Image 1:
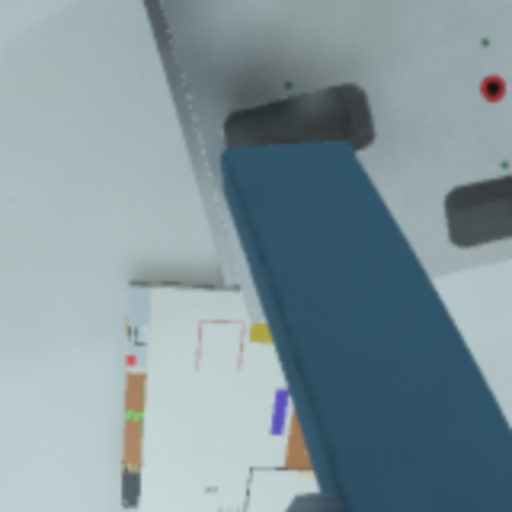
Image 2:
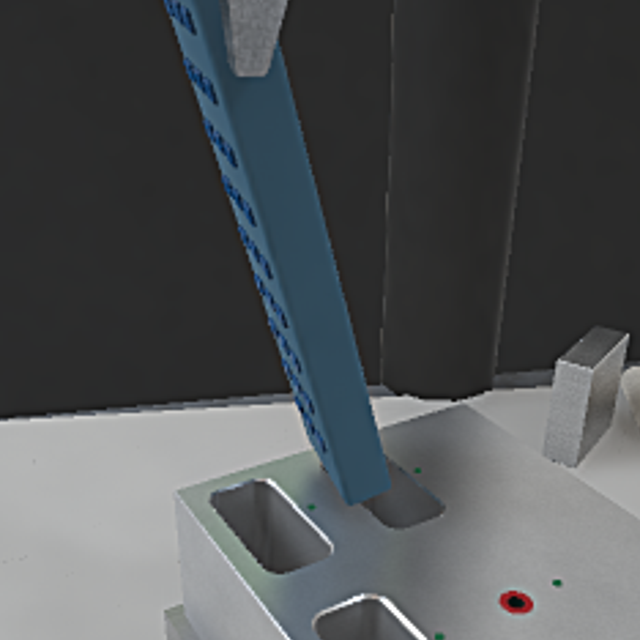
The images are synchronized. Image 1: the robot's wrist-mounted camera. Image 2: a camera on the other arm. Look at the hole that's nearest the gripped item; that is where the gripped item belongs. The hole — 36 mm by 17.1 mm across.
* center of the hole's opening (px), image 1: (299, 131)
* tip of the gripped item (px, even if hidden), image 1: (284, 164)
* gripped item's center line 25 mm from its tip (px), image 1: (311, 219)
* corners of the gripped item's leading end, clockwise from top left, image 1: (224, 150), (343, 142), (341, 178), (225, 187)
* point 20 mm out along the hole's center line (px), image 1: (314, 147)
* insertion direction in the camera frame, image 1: [-0.01, -0.50, 0.87]
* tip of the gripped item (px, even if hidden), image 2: (348, 463)
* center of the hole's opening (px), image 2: (380, 484)
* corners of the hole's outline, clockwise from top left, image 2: (316, 460), (369, 443), (450, 510), (393, 531)
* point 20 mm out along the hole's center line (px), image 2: (384, 416)
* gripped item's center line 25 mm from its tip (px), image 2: (326, 388)
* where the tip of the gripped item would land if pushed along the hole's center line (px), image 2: (348, 479)
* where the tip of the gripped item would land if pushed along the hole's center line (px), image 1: (281, 160)
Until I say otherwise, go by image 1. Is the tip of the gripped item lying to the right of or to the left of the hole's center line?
left
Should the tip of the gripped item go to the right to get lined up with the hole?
yes
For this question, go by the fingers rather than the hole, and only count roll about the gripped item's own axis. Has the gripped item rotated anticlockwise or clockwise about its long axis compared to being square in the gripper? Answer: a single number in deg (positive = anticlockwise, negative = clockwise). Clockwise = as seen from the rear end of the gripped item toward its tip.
3
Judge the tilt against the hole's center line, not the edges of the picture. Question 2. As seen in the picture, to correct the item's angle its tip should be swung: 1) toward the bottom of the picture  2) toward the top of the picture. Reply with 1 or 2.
1
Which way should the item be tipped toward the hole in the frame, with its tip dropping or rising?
dropping
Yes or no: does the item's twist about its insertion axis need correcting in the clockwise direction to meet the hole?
No
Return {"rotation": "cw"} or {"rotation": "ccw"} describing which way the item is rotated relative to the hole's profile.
{"rotation": "cw"}
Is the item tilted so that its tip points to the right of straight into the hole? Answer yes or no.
no
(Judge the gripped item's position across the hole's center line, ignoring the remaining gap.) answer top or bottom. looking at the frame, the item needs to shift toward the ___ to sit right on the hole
top
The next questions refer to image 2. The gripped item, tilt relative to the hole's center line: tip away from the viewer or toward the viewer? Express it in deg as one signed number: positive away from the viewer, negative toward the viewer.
11
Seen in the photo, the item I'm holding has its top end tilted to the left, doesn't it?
Yes
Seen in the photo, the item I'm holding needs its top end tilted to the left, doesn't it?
No
